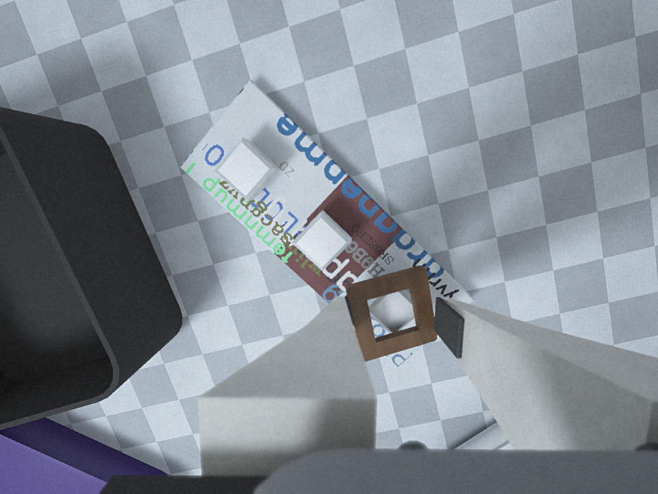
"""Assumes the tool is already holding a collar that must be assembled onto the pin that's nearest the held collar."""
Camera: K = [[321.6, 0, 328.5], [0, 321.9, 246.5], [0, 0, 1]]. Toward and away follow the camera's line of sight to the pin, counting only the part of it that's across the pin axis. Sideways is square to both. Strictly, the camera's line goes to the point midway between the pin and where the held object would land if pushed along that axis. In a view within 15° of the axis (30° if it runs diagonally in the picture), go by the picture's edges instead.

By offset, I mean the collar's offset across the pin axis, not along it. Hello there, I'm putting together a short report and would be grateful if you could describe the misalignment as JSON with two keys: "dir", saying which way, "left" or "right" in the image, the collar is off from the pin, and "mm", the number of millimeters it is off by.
{"dir": "left", "mm": 1.5}
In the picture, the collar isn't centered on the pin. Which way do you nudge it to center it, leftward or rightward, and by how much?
Rightward, 1.5 mm
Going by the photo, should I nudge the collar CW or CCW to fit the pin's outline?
Nudge it 34° CCW.
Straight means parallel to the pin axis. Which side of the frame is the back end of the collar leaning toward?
Right
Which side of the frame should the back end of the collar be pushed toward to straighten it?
Left
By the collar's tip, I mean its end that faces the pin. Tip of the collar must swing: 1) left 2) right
2
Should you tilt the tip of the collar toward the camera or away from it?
away
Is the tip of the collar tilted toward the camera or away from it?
toward
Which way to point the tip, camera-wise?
Away from the camera.
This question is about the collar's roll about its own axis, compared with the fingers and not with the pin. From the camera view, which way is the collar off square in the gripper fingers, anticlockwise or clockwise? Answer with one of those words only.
anticlockwise
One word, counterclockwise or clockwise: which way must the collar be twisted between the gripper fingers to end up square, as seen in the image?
clockwise
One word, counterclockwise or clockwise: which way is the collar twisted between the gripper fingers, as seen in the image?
counterclockwise
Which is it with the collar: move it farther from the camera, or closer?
Move it farther from the camera, 2.5 mm.
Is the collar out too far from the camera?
No
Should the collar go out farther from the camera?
Yes
